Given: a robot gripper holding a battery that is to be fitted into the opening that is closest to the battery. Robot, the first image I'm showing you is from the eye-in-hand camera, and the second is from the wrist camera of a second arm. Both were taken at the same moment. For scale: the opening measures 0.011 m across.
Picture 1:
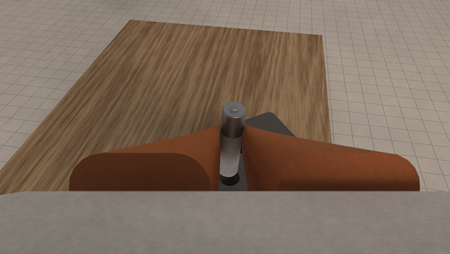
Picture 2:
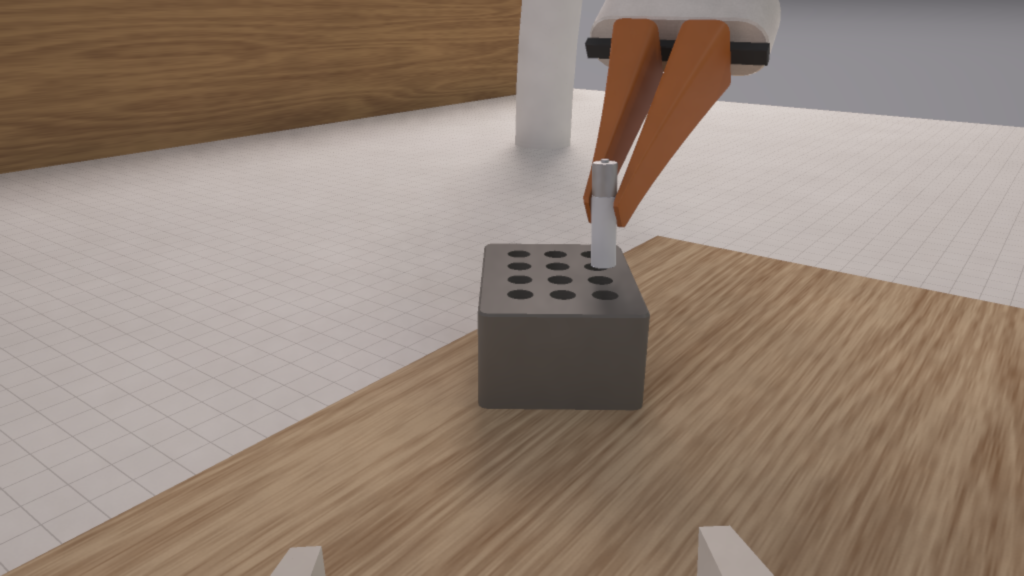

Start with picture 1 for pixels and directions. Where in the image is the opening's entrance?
(229, 177)
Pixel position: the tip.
(227, 169)
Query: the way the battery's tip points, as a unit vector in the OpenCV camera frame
[-0.06, 0.69, 0.72]
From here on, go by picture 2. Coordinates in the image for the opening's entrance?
(600, 280)
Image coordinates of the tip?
(603, 265)
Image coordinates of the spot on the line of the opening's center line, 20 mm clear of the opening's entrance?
(602, 236)
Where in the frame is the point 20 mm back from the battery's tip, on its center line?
(604, 219)
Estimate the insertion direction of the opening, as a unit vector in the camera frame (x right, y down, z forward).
[-0.01, 0.93, 0.36]
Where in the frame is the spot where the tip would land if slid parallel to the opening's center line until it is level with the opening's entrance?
(602, 280)
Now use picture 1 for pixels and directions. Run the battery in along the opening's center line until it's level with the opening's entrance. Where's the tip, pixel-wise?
(227, 177)
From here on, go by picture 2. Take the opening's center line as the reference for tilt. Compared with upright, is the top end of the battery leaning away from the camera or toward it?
away
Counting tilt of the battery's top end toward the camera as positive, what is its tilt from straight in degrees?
-3.7°
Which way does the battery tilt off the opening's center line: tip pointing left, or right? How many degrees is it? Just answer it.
2.3 degrees right
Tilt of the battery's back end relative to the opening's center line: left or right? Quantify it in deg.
2.3 degrees left
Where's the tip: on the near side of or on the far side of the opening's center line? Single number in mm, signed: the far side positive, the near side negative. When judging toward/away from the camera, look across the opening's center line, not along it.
-1
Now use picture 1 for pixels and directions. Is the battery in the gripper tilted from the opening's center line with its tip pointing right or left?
left
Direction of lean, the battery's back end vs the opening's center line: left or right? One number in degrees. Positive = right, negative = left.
3.4
